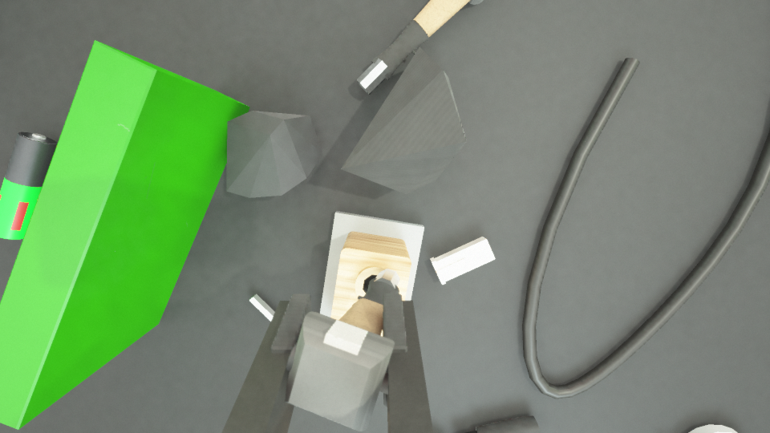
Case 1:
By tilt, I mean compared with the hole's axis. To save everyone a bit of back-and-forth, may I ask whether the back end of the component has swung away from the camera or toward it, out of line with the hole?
Toward

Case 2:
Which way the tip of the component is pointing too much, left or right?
It points too much to the right.

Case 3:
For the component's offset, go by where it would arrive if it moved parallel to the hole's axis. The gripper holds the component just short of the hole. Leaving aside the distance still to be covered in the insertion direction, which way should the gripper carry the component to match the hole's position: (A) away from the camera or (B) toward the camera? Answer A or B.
A

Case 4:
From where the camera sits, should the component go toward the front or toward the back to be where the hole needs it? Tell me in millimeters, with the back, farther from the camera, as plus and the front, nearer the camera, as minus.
+4.1 mm

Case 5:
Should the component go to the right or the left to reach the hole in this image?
The left

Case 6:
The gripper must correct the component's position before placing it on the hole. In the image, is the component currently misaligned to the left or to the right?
To the right

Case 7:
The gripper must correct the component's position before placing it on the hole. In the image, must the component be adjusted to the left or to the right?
To the left
